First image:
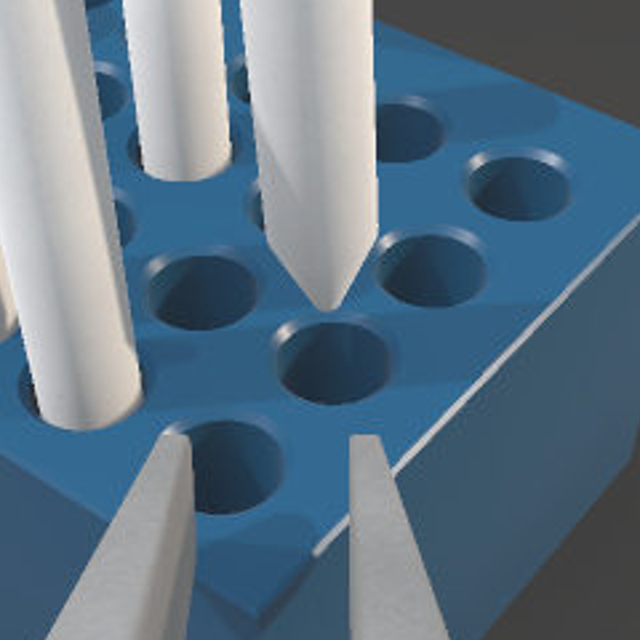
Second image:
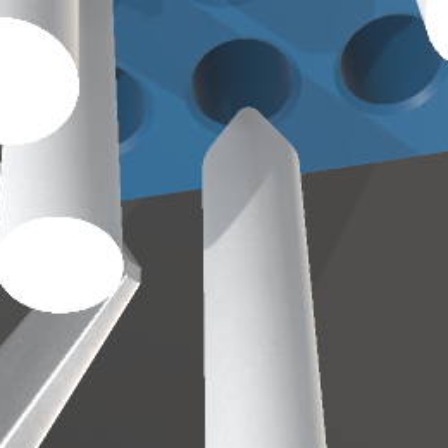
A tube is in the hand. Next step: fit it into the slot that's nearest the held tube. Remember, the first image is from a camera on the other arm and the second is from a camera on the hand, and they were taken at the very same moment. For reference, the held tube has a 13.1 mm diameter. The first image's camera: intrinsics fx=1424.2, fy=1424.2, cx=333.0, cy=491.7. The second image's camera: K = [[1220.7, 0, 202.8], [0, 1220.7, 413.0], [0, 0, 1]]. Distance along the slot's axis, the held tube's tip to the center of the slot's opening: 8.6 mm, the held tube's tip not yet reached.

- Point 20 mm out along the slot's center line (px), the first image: x=333, y=233
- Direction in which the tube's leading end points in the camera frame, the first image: [0.05, 0.61, 0.79]
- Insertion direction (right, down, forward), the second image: [-0.07, -0.75, 0.66]
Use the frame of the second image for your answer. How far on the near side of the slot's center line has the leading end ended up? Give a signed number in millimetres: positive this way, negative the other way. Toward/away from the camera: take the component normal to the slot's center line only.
1.1
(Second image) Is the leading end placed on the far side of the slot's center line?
No
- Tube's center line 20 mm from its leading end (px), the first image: x=318, y=174
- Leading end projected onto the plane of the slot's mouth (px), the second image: x=242, y=82
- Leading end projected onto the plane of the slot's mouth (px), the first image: x=327, y=352
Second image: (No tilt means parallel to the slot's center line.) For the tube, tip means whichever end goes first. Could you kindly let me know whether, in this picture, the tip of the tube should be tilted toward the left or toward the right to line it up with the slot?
The tip should be tilted toward the left.
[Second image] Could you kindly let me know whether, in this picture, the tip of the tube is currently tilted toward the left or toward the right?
The tip is tilted toward the right.
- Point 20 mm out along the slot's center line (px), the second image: x=256, y=172
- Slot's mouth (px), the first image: x=333, y=356
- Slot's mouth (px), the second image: x=243, y=88
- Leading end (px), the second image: x=248, y=116
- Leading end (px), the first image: x=326, y=301
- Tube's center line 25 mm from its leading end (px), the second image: x=254, y=232
